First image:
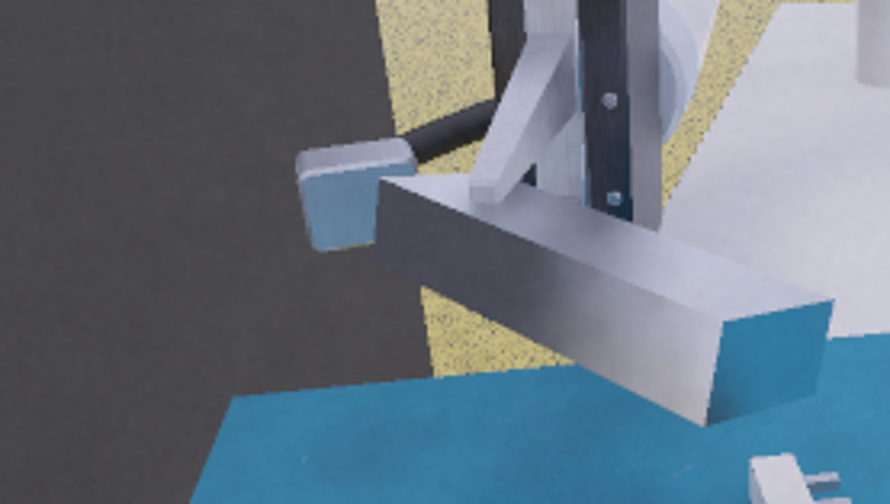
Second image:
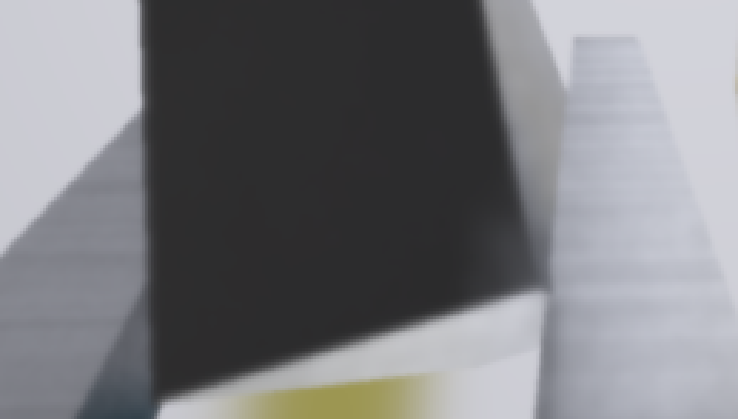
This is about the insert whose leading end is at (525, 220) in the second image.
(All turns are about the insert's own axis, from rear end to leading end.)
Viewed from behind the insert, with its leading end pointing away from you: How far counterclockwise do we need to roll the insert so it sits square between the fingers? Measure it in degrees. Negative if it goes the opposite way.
-14
